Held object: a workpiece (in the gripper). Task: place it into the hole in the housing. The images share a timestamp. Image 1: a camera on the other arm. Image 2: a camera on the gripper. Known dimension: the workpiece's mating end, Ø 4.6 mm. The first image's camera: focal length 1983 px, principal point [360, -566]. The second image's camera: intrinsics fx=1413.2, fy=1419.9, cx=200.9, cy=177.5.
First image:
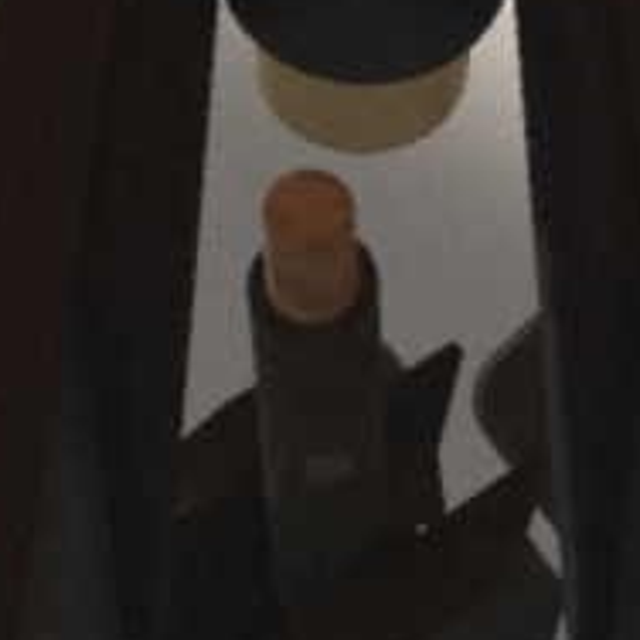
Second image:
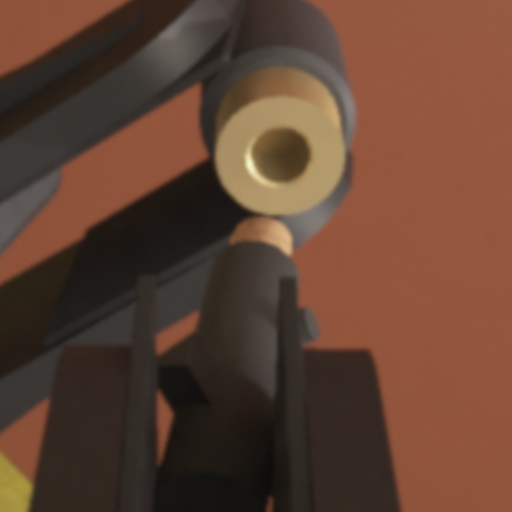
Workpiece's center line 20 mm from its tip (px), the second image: [232, 389]
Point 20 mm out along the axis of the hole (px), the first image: [355, 278]
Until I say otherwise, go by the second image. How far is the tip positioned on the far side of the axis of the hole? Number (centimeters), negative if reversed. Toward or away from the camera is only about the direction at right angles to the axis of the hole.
0.40
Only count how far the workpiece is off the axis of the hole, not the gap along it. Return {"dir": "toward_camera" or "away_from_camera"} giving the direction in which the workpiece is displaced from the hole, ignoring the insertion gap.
{"dir": "away_from_camera"}
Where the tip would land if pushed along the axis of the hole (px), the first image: [307, 125]
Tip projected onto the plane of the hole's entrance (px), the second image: [260, 204]
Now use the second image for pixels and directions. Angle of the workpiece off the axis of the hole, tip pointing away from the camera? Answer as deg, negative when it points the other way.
-1
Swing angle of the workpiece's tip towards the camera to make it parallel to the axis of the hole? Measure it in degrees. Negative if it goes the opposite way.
-1
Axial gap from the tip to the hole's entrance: 0.68 cm
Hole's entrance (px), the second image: [280, 156]
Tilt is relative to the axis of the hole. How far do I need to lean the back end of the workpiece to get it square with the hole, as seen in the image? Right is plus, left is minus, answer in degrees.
7°
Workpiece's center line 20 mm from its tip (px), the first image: [324, 447]
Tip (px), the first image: [307, 206]
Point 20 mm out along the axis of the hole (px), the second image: [290, 275]
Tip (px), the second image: [262, 242]
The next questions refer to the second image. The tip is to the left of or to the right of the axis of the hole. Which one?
Left
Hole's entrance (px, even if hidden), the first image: [361, 57]
